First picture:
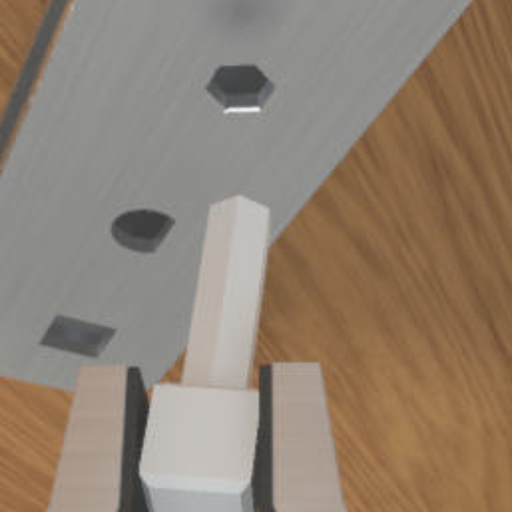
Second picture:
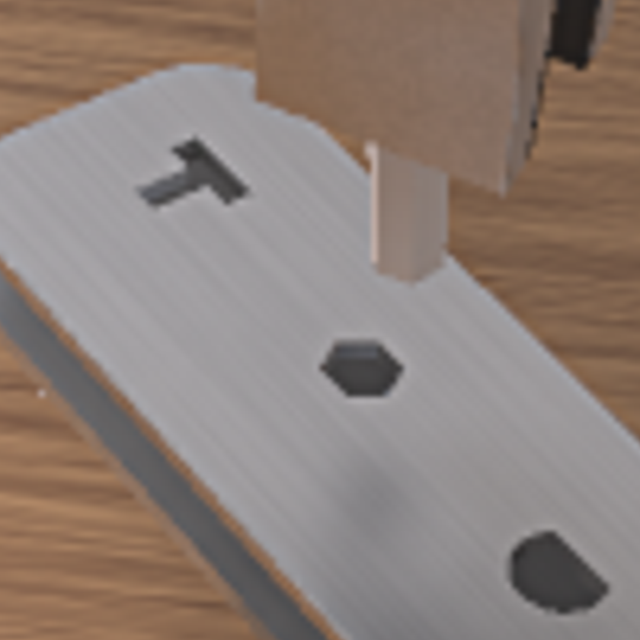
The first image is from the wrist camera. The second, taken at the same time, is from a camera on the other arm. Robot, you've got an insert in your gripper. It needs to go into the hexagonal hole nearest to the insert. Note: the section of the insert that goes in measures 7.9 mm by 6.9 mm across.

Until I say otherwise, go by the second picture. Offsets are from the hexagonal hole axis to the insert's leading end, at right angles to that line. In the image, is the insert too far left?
No
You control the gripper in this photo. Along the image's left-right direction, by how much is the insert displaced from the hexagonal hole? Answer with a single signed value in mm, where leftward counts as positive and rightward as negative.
-2.8 mm
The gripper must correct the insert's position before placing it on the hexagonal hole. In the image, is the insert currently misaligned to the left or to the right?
To the right
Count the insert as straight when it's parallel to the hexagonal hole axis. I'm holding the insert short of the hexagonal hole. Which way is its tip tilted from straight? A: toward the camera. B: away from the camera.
B
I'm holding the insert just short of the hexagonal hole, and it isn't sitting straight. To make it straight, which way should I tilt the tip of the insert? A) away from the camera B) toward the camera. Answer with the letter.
B
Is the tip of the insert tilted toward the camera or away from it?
away
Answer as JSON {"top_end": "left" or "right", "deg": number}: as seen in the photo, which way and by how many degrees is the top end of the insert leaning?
{"top_end": "left", "deg": 5.5}
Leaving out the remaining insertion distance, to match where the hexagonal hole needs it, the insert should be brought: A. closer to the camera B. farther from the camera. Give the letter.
B
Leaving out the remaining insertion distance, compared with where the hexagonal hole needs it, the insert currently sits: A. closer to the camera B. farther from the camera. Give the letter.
A
